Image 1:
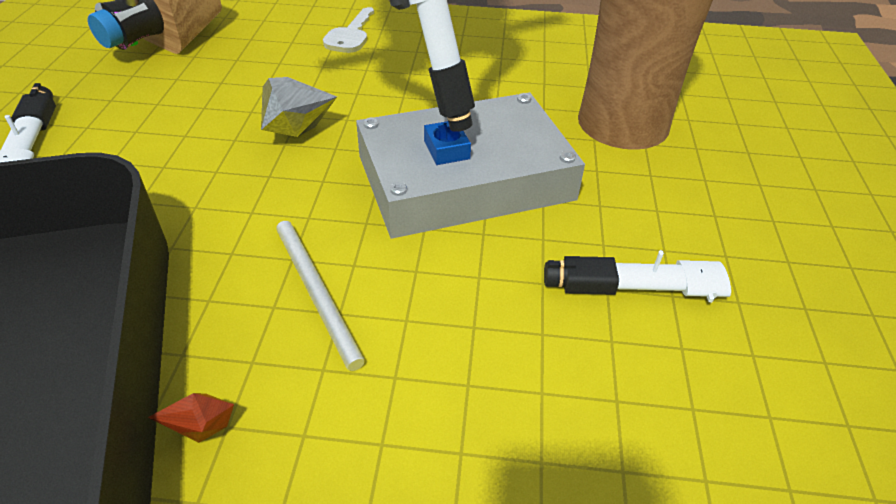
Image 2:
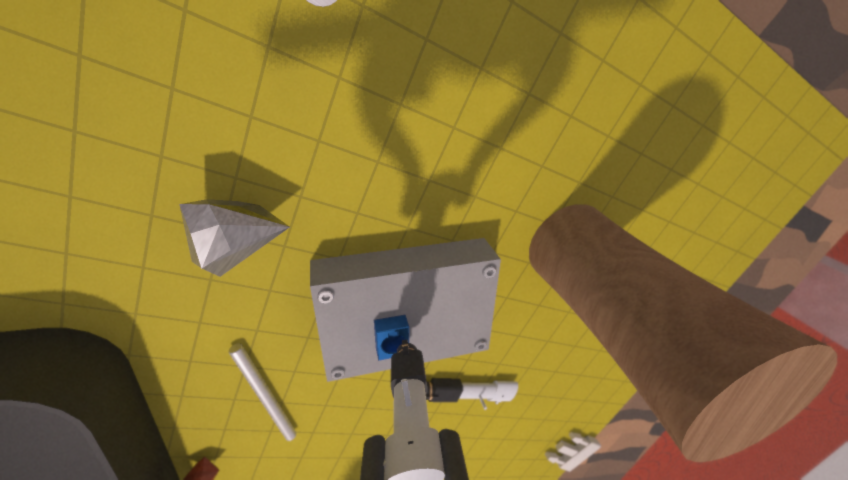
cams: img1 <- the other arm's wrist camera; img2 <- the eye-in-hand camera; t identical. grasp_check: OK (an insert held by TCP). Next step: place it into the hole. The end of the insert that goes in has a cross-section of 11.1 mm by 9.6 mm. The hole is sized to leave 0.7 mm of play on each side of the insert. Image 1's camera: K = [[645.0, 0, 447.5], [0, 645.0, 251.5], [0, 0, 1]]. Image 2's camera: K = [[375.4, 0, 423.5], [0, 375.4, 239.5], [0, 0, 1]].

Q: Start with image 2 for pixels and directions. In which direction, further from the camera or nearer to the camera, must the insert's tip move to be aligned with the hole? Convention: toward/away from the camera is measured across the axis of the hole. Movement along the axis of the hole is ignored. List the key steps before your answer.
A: Image 2: leading end at (407, 351), hole at (393, 344)
Image 1: leading end at (461, 126), hole at (447, 133)
Let g be the gap along the axis, d the offset away from image 2's camera, and s the offset to the right in image 2
s ≈ 4.9 mm
In image 2 it looks 4.8 mm out along the axis: 0.73 g + 0.69 d - 0.01 s = 4.8
In image 1 it looks 2.8 mm out along the axis: 0.82 g - 0.5 d + 0.27 s = 2.8
Solving: g = 3.7 mm, d = 3.1 mm
So: Nearer
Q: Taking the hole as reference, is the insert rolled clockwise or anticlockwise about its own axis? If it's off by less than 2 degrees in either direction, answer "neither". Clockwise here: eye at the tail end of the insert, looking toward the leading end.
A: Anticlockwise
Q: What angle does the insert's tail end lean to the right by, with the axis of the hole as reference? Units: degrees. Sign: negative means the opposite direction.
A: -7
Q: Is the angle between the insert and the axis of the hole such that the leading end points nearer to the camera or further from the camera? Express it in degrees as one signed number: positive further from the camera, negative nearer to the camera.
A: 18
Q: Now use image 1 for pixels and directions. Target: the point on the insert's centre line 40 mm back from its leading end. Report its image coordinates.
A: (437, 29)
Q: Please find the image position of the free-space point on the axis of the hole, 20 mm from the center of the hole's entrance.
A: (448, 90)
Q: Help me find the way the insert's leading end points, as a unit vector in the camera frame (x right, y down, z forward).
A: [0.23, 0.82, 0.52]
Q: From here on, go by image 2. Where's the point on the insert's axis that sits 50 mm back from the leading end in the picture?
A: (411, 433)
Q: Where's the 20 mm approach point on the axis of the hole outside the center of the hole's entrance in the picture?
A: (402, 380)
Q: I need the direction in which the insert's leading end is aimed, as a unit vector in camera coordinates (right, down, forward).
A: [-0.07, -0.23, 0.97]
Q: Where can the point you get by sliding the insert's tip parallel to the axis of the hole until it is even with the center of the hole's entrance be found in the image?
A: (405, 345)
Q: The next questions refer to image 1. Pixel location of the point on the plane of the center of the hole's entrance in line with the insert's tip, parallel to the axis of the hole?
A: (461, 134)
